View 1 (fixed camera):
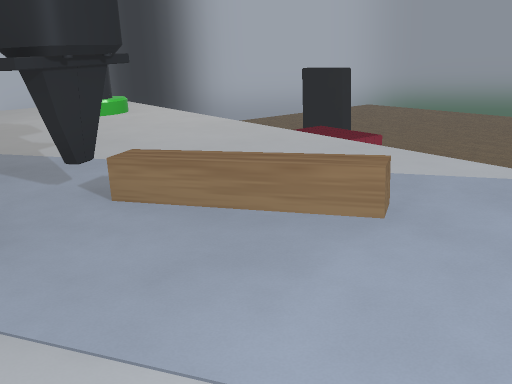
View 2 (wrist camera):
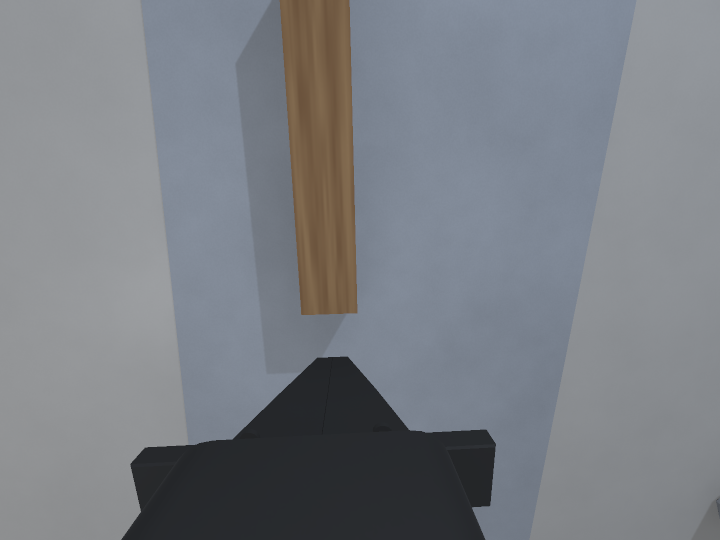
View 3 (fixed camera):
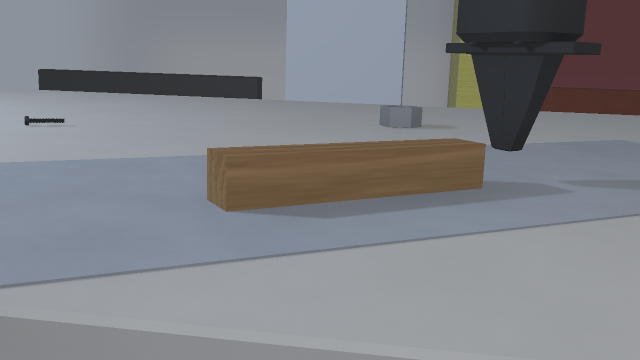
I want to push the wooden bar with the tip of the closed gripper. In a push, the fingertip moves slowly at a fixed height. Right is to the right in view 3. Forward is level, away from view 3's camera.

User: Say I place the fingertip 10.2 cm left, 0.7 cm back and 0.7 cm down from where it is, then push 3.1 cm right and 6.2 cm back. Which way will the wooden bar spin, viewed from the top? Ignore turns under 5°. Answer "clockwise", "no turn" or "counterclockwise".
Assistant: clockwise
